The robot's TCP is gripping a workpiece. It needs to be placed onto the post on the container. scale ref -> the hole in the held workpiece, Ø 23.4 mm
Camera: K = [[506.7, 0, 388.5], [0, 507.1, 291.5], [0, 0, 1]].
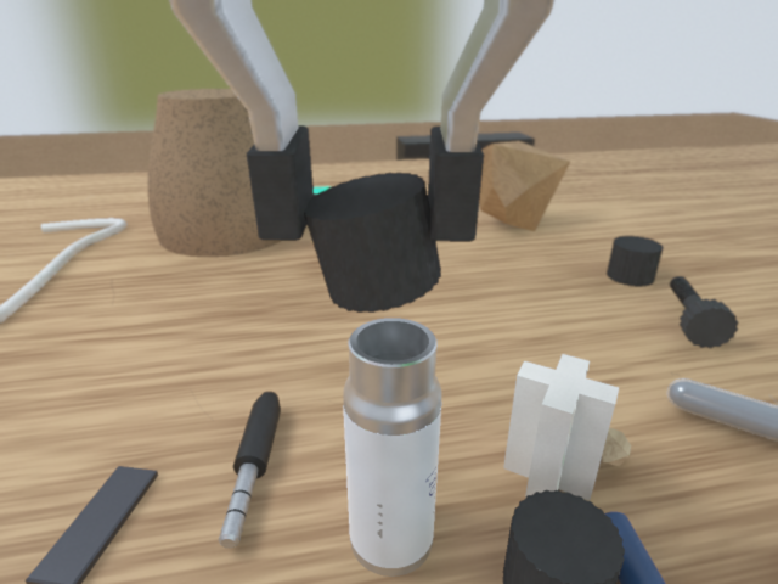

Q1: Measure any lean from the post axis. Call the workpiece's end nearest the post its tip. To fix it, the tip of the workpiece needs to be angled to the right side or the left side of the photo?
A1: It needs to be angled to the left side.
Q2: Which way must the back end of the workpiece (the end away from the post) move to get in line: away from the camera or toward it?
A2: Away from the camera
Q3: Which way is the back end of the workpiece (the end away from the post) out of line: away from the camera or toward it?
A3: Toward it
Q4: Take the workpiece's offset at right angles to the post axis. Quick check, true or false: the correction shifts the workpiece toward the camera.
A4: True
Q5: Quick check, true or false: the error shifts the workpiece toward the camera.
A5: False
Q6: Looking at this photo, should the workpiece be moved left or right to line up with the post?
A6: It should be moved right.
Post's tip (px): [392, 339]
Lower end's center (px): [385, 281]
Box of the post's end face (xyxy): [350, 318, 435, 364]
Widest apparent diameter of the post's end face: 85 px
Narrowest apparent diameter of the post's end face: 46 px
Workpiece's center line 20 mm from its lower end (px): [367, 208]
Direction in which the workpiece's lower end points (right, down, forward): [0.21, 0.85, 0.48]
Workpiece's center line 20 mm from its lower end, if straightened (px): [384, 205]
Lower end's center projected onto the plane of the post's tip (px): [385, 322]
